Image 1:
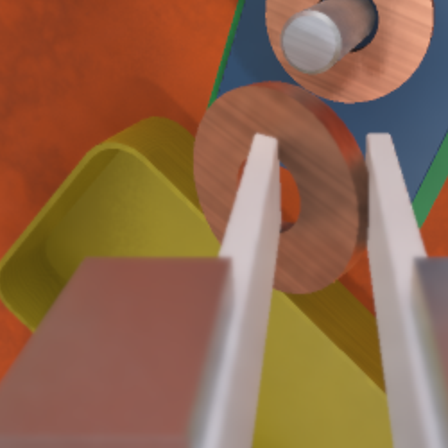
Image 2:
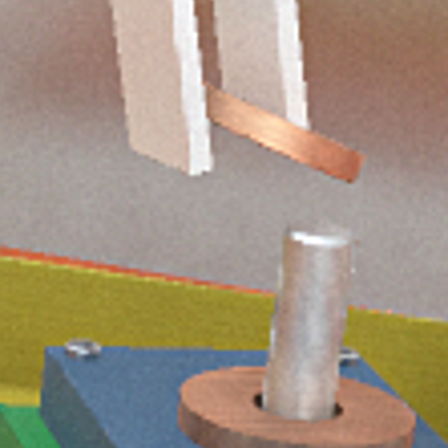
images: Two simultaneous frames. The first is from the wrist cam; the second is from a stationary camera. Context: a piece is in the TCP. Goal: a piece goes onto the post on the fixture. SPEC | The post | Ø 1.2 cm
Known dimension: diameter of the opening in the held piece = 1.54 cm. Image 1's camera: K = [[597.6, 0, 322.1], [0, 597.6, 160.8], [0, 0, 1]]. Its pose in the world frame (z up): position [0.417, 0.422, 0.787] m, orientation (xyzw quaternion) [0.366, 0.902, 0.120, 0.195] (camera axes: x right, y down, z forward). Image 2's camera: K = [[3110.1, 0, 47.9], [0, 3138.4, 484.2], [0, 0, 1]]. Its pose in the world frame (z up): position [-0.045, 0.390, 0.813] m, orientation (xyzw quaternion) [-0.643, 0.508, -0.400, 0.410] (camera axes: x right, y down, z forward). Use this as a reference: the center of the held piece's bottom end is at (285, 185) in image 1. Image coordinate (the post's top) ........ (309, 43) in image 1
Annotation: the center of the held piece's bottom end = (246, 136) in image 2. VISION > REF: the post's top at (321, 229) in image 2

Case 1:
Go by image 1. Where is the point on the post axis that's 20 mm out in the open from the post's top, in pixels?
(273, 66)
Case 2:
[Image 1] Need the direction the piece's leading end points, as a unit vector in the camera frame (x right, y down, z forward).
[0.60, -0.27, 0.76]
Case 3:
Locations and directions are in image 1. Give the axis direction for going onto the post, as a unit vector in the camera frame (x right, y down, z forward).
[0.26, -0.36, 0.90]
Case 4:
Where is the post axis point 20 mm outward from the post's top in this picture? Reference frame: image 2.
(336, 110)
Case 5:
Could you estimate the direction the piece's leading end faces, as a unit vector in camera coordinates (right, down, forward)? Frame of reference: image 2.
[-0.41, 0.90, 0.14]
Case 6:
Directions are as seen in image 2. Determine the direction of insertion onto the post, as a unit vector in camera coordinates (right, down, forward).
[-0.10, 0.93, 0.34]
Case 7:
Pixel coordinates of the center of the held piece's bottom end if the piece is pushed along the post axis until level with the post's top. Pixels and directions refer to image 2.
(240, 187)
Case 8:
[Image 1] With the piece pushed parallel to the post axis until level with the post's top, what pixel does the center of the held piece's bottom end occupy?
(299, 167)
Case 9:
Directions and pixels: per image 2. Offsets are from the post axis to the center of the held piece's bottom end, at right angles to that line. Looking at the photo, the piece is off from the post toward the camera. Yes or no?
No
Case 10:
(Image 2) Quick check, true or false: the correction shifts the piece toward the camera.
True
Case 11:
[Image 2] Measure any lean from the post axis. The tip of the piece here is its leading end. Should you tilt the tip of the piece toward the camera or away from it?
away
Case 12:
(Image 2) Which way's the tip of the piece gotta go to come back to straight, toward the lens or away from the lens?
Away
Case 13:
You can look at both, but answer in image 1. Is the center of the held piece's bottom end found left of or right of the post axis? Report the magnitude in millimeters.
left, 2 mm
